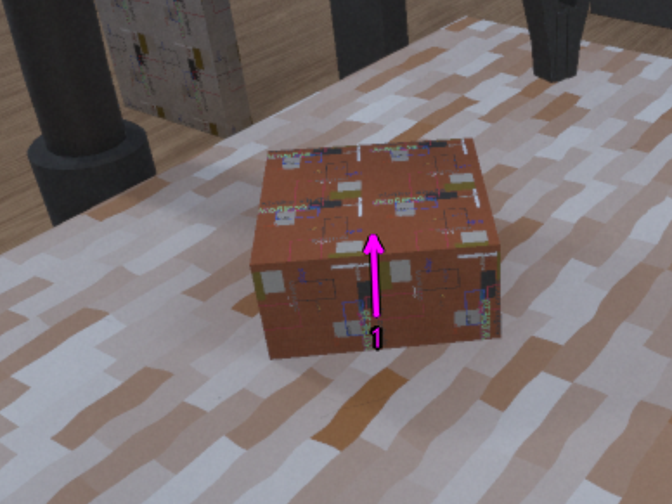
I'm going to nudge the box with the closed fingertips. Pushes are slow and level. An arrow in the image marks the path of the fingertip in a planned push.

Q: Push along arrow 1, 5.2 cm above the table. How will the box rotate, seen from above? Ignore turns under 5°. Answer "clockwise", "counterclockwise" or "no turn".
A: no turn

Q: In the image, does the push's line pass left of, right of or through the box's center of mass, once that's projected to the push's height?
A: Through it

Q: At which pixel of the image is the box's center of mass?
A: (379, 240)

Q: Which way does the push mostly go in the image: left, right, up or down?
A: up

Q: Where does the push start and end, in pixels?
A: From (376, 314) to (373, 237)
